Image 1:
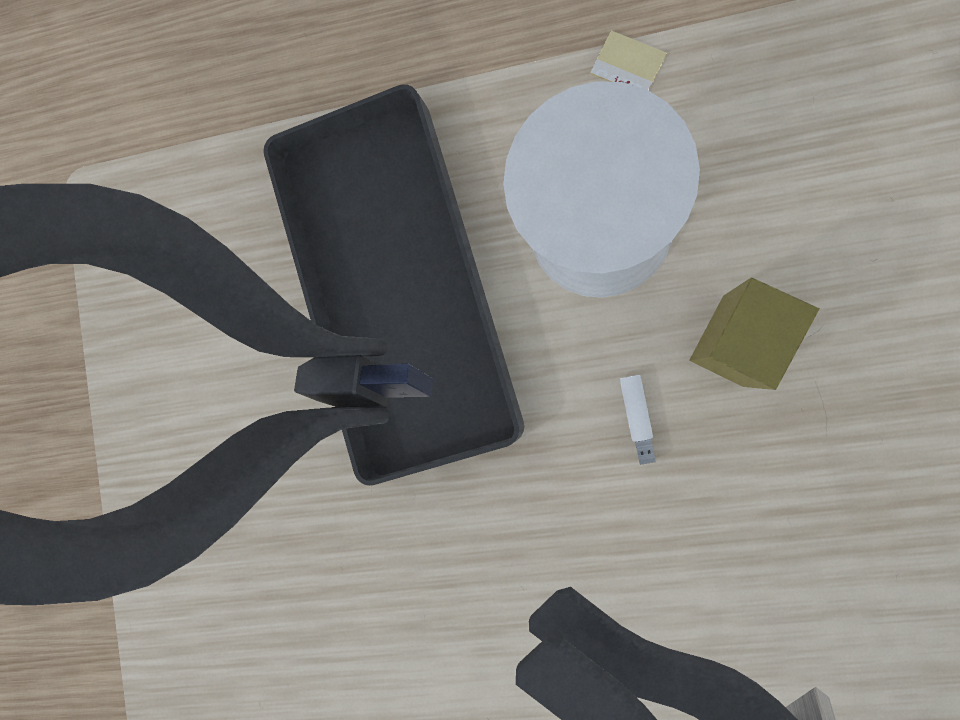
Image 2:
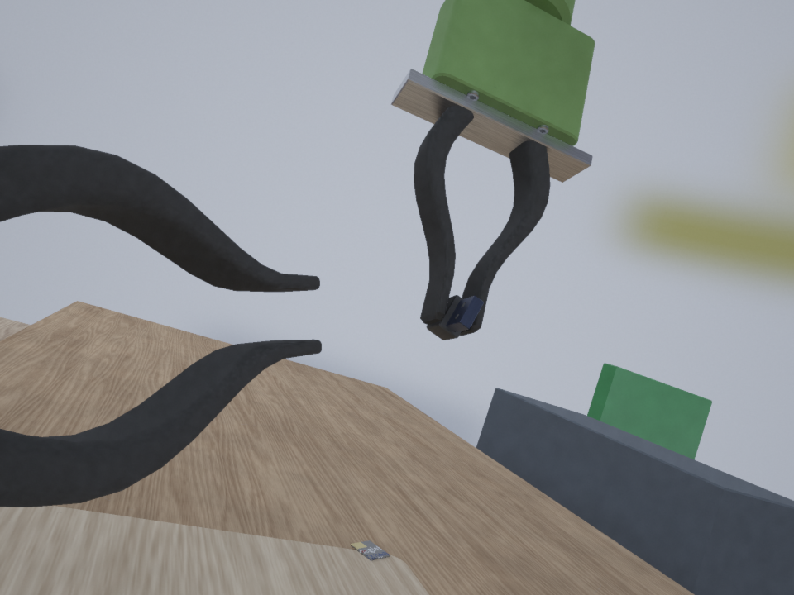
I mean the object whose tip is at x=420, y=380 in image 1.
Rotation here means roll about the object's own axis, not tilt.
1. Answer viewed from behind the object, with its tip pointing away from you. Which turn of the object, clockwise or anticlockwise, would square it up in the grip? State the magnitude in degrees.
clockwise, 16°
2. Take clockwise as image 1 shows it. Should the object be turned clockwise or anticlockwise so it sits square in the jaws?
anticlockwise
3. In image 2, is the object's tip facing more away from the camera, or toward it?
toward
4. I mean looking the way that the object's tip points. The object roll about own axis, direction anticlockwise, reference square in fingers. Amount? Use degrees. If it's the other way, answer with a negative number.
16
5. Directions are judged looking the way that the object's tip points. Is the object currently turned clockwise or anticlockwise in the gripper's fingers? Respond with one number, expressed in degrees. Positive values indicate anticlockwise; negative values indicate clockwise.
16
